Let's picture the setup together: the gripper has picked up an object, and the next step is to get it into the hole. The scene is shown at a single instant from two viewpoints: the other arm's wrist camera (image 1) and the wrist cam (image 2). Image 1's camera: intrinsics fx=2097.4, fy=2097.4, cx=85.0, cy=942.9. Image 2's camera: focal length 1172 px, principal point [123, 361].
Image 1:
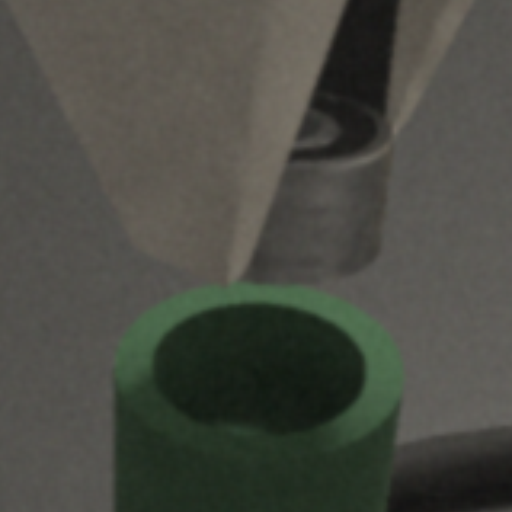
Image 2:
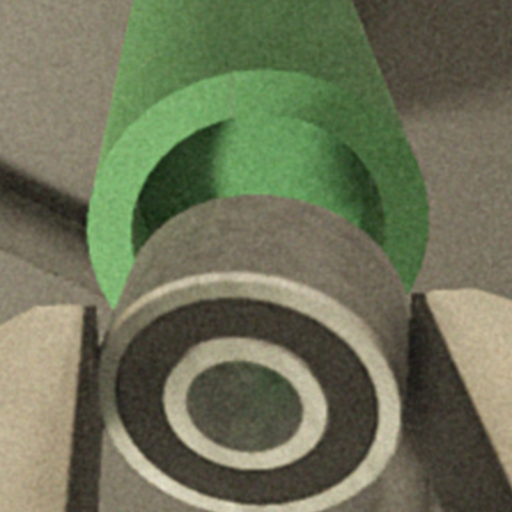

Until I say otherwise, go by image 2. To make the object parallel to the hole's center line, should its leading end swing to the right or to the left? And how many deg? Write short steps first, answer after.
Leading end at [263, 319]
10 mm back along its center line: [242, 417]
If it were straight, that would be at [270, 405]
The difference has a component of 29.7 px to the left
At about 17.51 px/mm, that's 29.7 / 17.51 = 1.7 mm
Its back end leans asin(1.7 / 10) = 10° that way, so its leading end points to the right
So: 10° left

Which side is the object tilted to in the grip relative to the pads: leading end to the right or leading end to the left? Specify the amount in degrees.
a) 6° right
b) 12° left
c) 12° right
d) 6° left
c

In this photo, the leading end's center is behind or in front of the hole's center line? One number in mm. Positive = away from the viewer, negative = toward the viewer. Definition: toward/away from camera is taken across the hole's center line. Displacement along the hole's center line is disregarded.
0.0

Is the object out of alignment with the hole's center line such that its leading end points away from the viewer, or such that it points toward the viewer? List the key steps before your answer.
If it were straight, the object would be seen about 30° from end-on
It's seen about 35° from end-on
Its back end leans 35 - 30 = 5° away from the viewer, so its leading end points toward the viewer
So: Toward

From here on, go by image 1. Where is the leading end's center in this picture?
[268, 238]

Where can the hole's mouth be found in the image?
[259, 367]

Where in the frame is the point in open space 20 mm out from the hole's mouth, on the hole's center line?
[275, 155]

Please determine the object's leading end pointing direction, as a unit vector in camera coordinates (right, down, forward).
[-0.02, 0.75, 0.66]

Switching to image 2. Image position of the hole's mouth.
[256, 235]

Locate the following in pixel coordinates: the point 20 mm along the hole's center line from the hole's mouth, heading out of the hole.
[268, 381]

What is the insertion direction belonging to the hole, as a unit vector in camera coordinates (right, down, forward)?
[0.06, -0.52, 0.85]

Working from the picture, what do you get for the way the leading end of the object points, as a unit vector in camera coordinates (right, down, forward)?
[0.22, -0.59, 0.78]

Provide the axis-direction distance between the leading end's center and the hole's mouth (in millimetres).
12.6

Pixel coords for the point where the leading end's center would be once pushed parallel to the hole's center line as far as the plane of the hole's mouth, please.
[256, 235]

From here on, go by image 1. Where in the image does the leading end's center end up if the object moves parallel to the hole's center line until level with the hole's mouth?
[259, 367]

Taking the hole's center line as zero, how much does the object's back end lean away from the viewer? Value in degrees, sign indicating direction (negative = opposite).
11

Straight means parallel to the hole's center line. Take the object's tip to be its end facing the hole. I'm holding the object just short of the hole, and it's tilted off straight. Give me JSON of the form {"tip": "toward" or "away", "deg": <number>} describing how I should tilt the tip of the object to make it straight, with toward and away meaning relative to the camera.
{"tip": "away", "deg": 11}
